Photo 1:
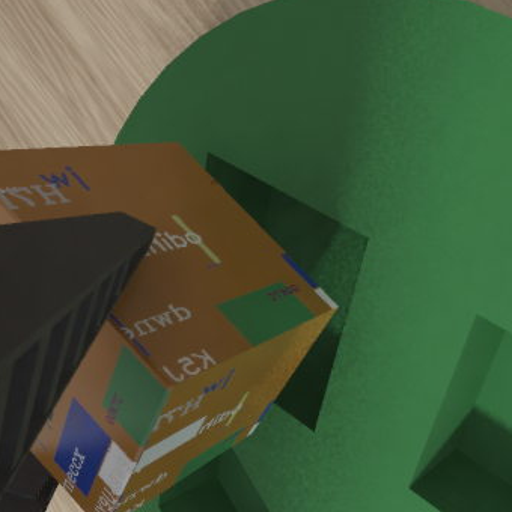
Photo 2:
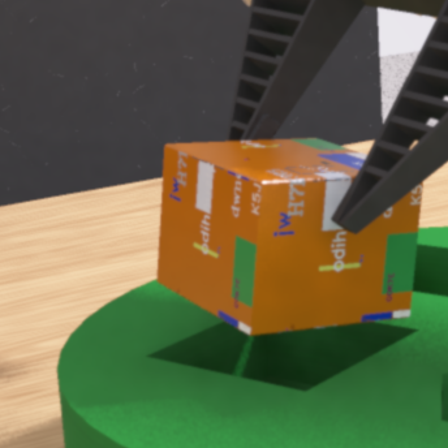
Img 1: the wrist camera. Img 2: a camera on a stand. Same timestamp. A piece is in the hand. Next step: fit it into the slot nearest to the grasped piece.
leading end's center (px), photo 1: [219, 300]
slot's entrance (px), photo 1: [261, 293]
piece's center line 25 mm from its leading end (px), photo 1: [104, 341]
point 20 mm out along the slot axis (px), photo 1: [182, 308]
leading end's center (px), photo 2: [279, 299]
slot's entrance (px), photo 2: [283, 343]
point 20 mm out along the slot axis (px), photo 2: [278, 266]
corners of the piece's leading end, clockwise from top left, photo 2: [156, 282], [305, 268], [409, 317], [249, 336]
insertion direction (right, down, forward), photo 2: [0.08, 0.97, 0.23]
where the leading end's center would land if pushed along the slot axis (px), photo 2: [282, 342]
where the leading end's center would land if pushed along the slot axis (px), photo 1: [261, 292]
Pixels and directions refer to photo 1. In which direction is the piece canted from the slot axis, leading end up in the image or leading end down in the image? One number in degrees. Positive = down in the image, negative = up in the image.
-8
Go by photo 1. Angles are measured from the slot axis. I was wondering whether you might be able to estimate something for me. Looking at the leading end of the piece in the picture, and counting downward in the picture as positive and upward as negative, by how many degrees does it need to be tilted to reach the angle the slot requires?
+8°
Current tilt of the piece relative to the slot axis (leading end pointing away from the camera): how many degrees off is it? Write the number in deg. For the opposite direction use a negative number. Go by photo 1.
1
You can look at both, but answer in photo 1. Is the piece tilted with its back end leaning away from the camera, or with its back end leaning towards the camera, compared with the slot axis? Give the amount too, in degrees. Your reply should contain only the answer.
towards, 1°
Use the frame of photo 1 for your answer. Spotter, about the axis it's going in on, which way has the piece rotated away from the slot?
Clockwise
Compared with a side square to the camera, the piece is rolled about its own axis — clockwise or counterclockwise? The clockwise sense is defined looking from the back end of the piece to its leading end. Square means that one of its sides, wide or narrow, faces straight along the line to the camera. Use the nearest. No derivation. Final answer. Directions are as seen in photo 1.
counterclockwise
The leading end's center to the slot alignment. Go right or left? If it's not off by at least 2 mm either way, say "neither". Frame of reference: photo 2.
neither
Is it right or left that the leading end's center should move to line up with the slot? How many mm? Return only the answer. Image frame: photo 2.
right, 0.1 mm
